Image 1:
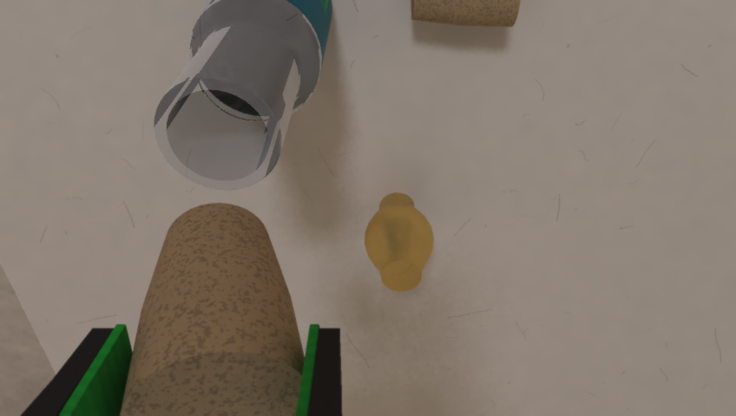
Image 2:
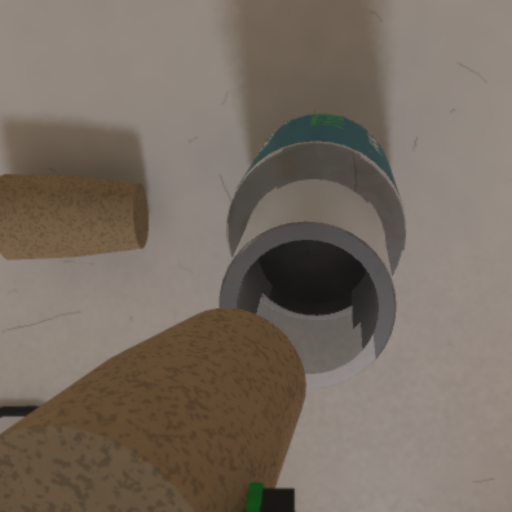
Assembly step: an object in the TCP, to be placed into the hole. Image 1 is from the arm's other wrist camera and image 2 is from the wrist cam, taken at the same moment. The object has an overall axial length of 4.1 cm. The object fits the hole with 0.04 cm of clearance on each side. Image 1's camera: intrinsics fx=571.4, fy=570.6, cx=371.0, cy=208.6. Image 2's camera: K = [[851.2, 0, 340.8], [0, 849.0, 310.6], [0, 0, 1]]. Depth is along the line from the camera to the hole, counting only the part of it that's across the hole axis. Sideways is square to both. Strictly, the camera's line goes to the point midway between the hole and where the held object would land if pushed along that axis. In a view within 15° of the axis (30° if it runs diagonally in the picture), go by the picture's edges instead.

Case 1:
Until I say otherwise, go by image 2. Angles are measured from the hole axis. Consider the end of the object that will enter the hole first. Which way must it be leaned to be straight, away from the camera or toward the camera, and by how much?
Away from the camera, 3°
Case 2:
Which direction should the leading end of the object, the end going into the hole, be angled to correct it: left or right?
left
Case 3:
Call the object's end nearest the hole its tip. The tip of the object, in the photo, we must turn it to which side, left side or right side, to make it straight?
left
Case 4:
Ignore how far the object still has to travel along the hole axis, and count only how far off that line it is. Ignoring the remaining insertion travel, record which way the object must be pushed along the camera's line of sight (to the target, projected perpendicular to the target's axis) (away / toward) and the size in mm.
Away, 1.8 mm
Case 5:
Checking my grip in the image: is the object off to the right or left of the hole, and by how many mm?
Left, 8.9 mm
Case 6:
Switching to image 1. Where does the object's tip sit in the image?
x=218, y=245
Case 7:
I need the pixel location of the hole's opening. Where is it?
x=218, y=137
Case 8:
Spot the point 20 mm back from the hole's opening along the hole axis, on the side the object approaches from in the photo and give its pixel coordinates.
x=198, y=178
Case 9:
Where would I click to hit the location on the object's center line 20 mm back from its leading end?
x=219, y=315
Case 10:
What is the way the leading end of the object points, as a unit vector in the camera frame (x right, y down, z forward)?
[-0.23, -0.54, 0.81]
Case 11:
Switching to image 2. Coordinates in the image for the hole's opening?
x=307, y=308
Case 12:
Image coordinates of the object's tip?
x=234, y=378
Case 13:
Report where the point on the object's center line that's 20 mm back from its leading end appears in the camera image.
x=173, y=448
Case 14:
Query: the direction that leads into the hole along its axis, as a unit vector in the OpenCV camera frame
[0.00, -0.32, 0.95]
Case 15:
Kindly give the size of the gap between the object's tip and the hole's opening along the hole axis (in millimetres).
39.7
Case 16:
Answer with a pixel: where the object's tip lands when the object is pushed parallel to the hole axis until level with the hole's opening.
x=260, y=289
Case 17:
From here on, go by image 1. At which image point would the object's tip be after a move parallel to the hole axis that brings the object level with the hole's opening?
x=252, y=150
